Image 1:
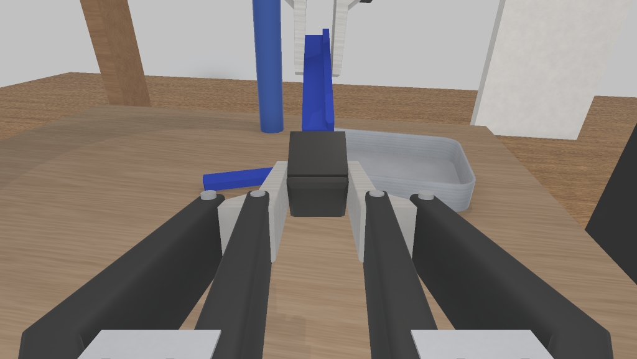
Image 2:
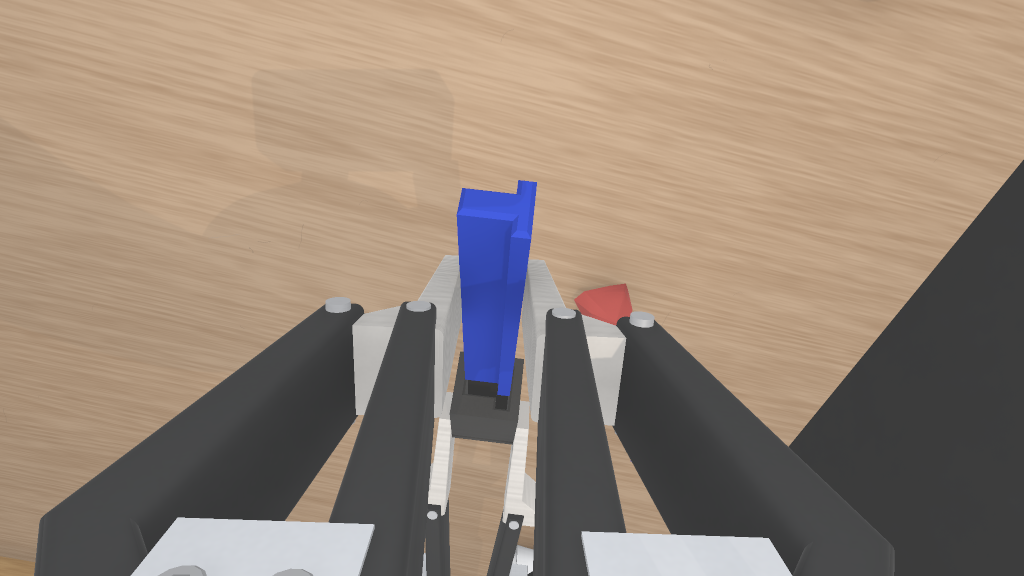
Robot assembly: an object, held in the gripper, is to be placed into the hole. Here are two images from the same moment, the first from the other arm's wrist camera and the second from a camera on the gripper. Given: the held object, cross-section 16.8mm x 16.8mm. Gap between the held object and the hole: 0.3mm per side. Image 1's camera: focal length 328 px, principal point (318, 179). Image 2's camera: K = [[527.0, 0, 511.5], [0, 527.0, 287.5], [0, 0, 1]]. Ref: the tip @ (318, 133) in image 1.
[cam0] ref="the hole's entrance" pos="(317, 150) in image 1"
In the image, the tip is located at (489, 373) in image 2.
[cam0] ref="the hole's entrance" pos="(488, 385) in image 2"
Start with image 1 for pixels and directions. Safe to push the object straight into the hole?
Yes. It's lined up and straight, so push it straight in.
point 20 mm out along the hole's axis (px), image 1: (317, 123)
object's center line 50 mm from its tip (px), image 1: (317, 77)
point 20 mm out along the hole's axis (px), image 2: (489, 364)
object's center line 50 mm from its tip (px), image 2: (492, 304)
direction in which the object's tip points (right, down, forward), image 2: [-0.05, 0.54, 0.84]
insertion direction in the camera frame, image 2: [-0.06, 0.54, 0.84]
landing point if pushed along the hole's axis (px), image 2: (488, 385)
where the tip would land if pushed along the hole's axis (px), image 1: (317, 150)
